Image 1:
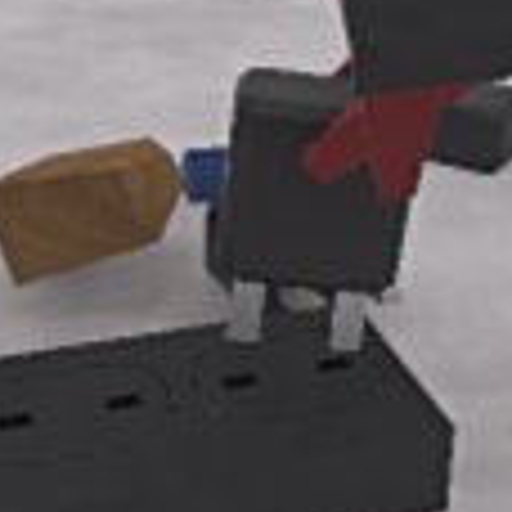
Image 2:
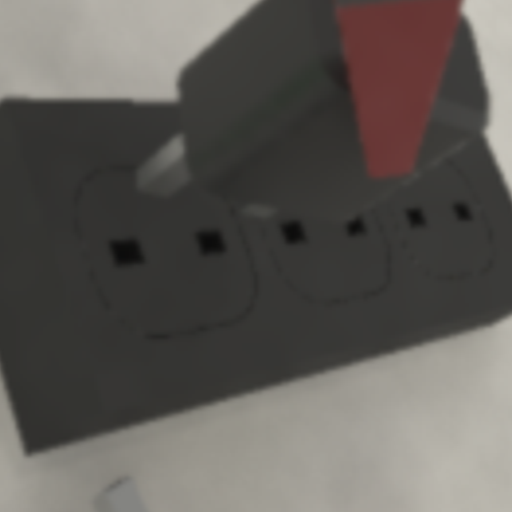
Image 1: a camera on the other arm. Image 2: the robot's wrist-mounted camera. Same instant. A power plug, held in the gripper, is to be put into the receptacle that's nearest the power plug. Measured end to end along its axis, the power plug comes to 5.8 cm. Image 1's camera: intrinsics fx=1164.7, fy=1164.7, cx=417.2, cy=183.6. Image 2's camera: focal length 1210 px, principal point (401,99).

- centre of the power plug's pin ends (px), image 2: (201,196)
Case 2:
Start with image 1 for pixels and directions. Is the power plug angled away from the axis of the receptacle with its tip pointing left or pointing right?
left
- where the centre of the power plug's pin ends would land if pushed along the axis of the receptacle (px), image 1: (291,385)
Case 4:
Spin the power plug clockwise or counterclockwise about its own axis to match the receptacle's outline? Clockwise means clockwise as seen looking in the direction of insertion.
counterclockwise
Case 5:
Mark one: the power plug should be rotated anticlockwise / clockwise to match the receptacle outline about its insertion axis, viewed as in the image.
anticlockwise
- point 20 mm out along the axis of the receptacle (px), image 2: (242,201)
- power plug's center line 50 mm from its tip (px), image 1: (325,126)
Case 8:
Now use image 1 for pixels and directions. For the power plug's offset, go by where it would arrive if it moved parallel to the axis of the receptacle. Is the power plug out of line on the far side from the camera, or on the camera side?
On the camera side, 5 mm.
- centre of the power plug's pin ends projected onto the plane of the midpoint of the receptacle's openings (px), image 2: (164,220)
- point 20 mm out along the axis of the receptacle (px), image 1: (289,293)
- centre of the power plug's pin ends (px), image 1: (293,342)
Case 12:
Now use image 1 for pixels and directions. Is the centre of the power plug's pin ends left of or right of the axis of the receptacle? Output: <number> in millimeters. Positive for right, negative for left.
+1
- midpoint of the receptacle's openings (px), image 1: (287,372)
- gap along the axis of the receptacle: 11 mm
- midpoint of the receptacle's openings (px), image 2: (170,247)
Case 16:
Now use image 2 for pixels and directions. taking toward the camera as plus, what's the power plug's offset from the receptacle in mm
-2 mm
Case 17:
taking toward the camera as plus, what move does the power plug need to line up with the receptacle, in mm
+2 mm
